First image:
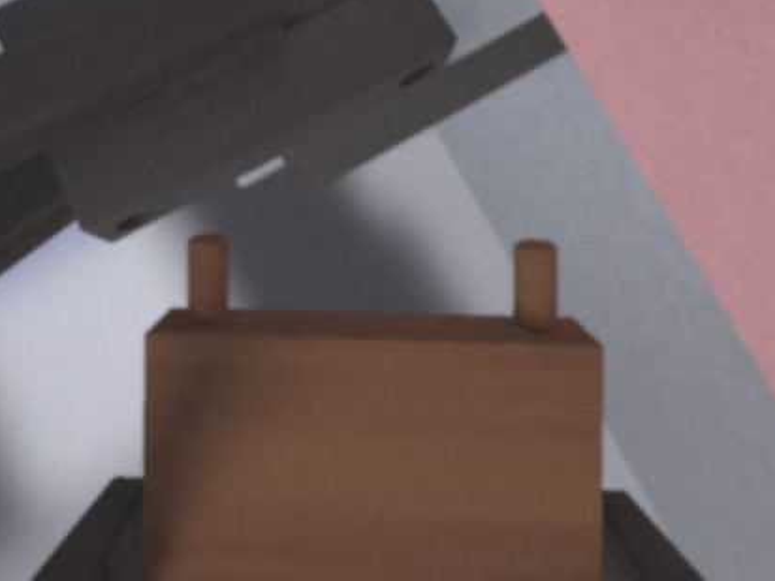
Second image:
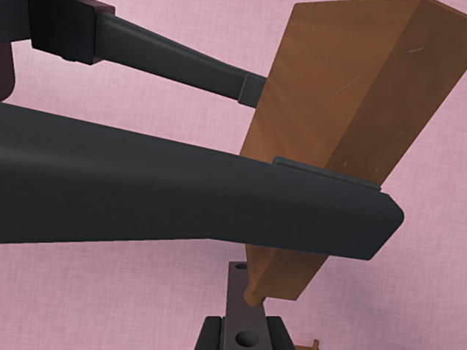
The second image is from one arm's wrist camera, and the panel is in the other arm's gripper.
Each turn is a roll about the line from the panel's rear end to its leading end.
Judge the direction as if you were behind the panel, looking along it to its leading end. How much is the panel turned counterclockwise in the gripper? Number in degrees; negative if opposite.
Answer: 1
